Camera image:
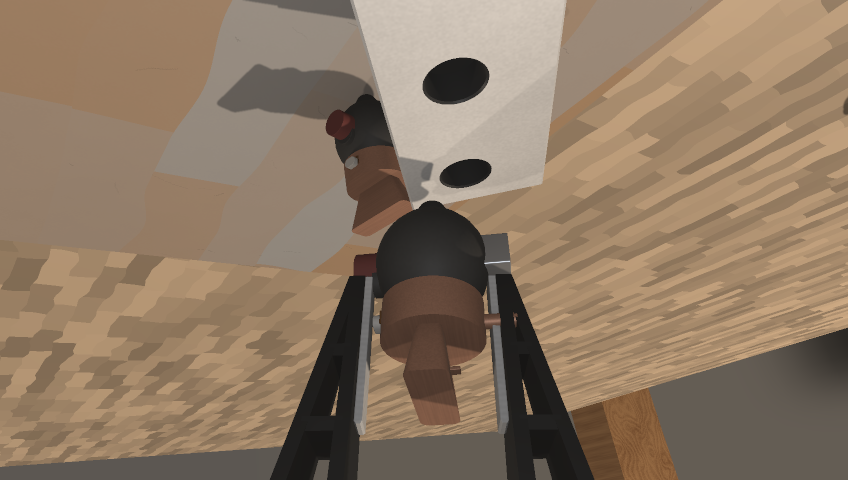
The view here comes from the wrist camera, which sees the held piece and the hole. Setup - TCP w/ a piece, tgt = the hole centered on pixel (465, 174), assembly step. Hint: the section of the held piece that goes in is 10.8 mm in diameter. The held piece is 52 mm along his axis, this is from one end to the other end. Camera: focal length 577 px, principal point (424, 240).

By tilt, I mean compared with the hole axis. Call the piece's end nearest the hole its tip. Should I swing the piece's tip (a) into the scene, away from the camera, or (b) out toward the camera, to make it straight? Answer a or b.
b
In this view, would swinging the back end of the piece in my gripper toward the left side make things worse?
Yes
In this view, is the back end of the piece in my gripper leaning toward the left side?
Yes
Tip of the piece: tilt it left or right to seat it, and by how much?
Left by 7.2°
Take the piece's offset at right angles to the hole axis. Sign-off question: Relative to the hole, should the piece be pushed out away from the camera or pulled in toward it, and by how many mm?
In toward the camera, 7.0 mm
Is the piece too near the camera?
No
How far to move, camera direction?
7.0 mm toward the camera.
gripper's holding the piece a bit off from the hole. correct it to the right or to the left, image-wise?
to the right
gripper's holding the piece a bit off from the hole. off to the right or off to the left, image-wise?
to the left
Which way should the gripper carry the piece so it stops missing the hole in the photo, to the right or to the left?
It should carry it to the right.
